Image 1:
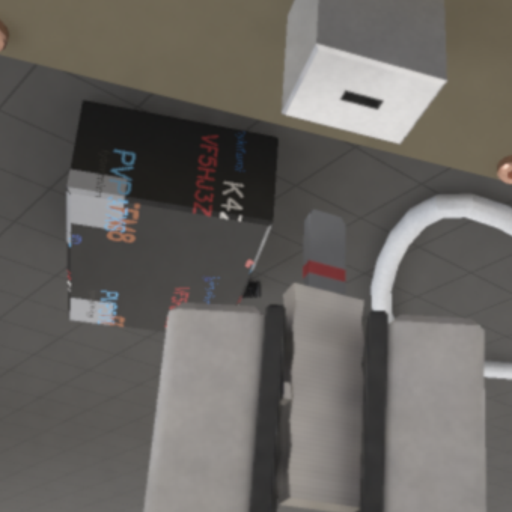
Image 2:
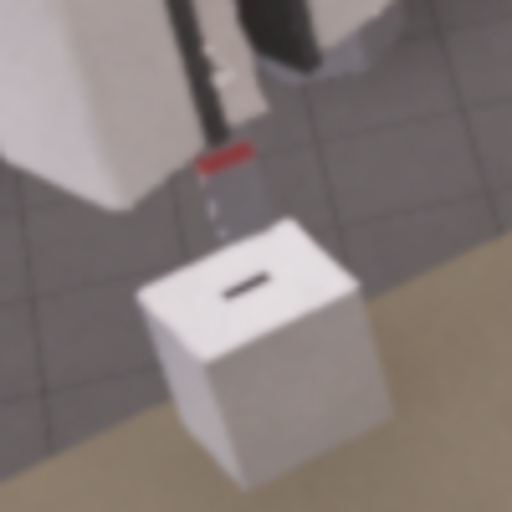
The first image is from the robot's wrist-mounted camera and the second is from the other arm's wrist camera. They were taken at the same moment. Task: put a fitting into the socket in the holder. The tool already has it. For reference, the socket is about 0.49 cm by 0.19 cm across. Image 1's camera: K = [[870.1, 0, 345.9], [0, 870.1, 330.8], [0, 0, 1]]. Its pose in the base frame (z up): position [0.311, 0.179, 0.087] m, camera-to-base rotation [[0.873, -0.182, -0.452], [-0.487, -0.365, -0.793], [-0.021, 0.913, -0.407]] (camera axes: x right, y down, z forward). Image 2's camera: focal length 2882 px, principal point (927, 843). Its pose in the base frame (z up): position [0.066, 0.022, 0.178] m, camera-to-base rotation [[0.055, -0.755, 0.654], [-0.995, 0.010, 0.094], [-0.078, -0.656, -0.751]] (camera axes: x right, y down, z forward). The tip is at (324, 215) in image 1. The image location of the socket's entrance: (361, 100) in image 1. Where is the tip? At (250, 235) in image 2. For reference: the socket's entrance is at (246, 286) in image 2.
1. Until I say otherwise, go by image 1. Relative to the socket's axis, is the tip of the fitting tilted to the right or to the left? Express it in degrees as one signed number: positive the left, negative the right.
1
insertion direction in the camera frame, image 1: [0.02, -0.91, 0.41]

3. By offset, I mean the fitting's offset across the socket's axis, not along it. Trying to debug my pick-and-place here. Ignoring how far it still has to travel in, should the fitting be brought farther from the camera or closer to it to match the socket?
Closer

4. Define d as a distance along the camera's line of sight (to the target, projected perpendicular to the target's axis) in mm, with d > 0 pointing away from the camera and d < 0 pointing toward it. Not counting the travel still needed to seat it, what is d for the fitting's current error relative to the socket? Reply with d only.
8.0
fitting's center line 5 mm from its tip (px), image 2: (233, 186)
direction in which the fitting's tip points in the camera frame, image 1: [0.00, -0.89, 0.45]
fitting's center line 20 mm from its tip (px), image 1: (323, 366)

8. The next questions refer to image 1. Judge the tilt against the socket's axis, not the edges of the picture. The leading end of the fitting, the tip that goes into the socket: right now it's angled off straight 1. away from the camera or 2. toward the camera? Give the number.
1
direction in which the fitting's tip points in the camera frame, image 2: [0.11, 0.69, 0.72]

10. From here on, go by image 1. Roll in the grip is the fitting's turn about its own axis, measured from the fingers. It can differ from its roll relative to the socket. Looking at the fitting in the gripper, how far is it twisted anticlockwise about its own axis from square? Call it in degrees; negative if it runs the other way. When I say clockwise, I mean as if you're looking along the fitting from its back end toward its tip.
-25
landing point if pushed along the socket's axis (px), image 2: (282, 338)

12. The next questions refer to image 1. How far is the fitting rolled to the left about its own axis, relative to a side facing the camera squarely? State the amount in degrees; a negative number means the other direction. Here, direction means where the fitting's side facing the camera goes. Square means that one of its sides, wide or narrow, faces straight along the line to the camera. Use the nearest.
-26
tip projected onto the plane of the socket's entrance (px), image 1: (327, 140)
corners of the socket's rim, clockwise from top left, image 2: (217, 292), (265, 269), (275, 279), (227, 302)
